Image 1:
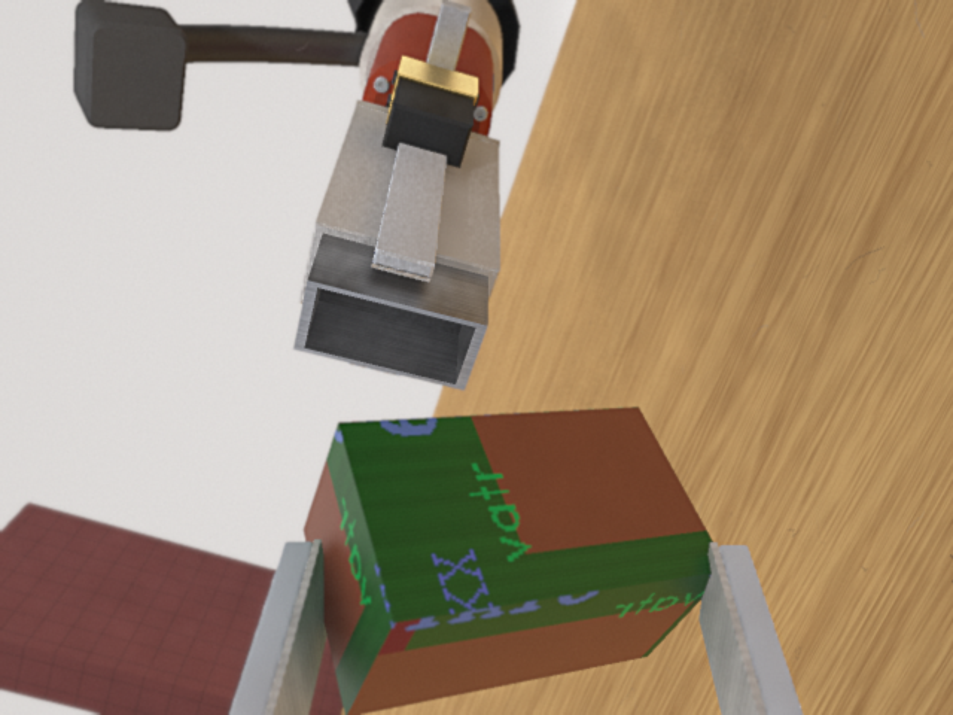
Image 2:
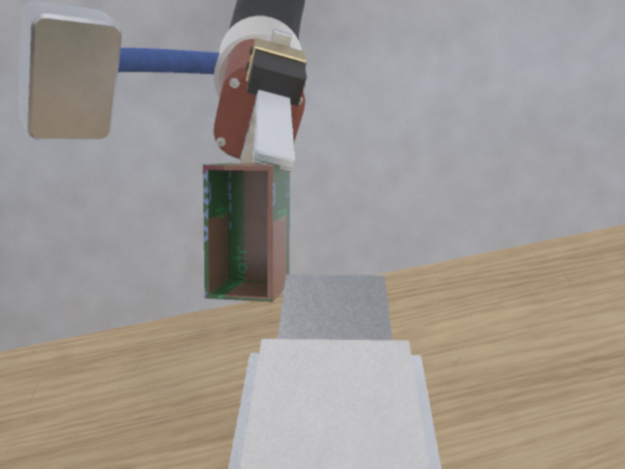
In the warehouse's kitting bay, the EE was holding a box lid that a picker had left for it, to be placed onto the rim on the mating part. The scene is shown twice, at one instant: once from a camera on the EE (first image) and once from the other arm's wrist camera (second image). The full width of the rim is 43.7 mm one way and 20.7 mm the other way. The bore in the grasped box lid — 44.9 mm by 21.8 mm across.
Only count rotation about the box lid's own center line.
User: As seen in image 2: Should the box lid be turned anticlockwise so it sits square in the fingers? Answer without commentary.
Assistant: no
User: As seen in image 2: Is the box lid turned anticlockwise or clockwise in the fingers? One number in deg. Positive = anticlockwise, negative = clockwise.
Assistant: 21
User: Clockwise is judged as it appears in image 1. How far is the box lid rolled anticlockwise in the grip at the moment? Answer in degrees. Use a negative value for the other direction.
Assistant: -21
